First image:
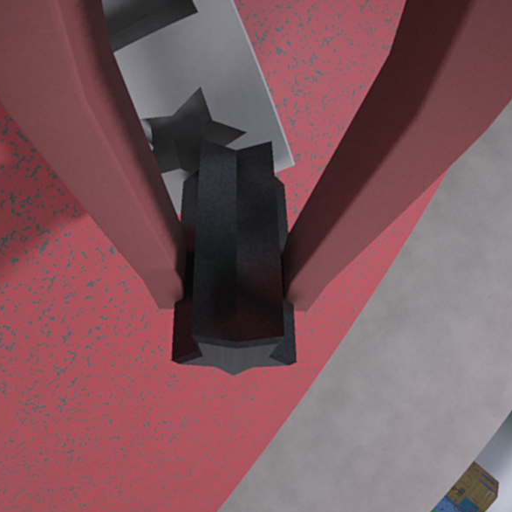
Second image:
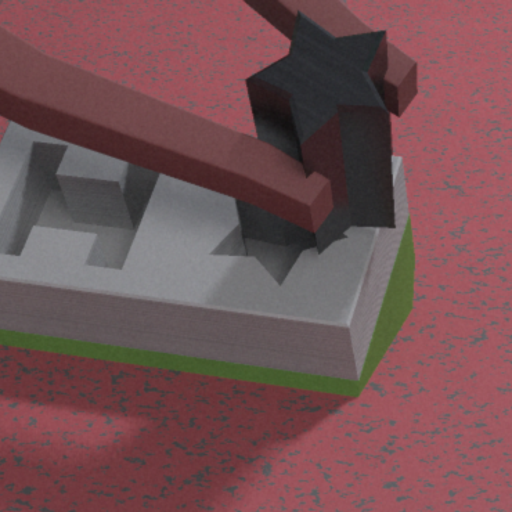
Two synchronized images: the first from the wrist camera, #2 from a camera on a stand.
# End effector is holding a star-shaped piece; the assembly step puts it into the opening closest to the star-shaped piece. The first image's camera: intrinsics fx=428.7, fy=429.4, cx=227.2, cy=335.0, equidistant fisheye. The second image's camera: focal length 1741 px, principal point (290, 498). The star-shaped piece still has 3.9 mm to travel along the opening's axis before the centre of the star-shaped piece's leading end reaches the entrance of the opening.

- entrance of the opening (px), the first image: (186, 141)
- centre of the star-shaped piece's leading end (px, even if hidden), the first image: (234, 168)
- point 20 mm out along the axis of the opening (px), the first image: (196, 178)
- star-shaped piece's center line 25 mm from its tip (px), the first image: (235, 233)
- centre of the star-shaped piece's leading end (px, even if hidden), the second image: (338, 195)
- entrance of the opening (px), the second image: (277, 228)
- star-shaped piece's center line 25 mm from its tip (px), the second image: (333, 150)
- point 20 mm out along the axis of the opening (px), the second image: (265, 174)
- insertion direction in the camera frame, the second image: [0.14, 0.52, 0.84]
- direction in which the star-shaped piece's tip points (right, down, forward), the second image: [0.08, 0.26, 0.96]
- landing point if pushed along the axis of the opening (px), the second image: (340, 205)
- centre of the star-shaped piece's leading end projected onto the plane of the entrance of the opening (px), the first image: (232, 161)
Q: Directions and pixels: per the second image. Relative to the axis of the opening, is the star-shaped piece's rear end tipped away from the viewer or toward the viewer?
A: toward
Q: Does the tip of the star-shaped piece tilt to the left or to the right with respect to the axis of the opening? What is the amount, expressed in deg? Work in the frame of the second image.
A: 0.6 degrees left
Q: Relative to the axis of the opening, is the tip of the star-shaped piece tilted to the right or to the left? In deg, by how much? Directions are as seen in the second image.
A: 0.6 degrees left
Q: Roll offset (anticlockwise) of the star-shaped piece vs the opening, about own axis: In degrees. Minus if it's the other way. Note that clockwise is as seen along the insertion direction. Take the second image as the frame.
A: -21.4
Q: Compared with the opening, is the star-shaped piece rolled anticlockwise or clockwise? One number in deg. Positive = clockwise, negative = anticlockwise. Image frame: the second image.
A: 21.4
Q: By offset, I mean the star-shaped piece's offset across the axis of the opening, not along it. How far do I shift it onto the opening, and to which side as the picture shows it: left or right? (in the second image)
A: 17 mm to the left
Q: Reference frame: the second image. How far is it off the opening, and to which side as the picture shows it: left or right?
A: 17 mm to the right
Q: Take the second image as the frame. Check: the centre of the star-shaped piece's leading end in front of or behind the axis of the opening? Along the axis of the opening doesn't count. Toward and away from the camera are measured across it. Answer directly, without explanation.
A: behind
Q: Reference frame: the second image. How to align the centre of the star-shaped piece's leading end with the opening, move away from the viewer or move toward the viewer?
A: toward
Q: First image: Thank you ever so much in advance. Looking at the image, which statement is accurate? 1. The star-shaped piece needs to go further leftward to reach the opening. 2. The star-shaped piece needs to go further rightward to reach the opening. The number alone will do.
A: 1
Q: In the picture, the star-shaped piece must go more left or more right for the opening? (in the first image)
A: More left
